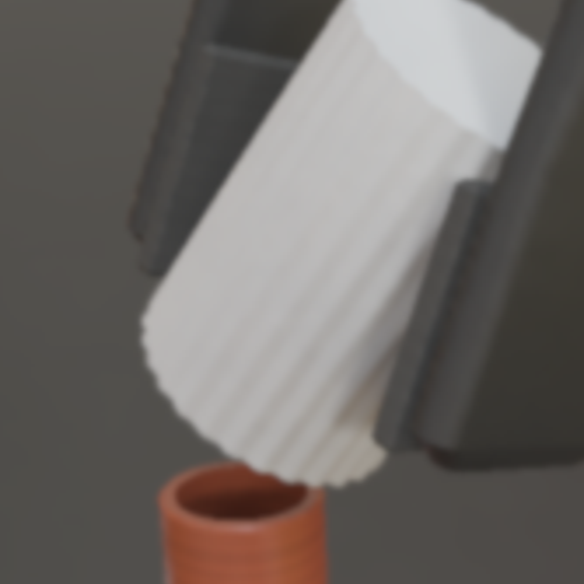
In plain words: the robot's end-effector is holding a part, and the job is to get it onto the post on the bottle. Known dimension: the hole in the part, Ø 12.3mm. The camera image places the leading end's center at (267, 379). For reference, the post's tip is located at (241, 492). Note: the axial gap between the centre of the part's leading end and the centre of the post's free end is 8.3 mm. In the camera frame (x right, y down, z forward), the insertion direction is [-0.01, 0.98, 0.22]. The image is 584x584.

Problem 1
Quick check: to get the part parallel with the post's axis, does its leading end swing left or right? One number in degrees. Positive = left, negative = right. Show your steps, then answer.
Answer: Leading end at (267, 379)
20 mm back along its center line: (429, 149)
If it were straight, that would be at (257, 74)
The difference has a component of 165.2 px right
At about 16.49 px/mm, that's 165.2 / 16.49 = 10.0 mm
Its back end leans asin(10.0 / 20) = 30° that way, so its leading end points left
Answer: -30
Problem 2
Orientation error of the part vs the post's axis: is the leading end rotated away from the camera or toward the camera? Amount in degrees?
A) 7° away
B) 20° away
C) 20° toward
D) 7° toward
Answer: B
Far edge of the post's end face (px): (240, 459)
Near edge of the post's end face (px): (242, 528)
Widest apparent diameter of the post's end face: 164 px
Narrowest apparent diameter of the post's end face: 68 px
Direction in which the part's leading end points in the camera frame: [-0.56, 0.74, 0.37]
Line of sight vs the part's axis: 56°
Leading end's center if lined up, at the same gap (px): (234, 377)
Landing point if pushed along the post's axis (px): (273, 495)
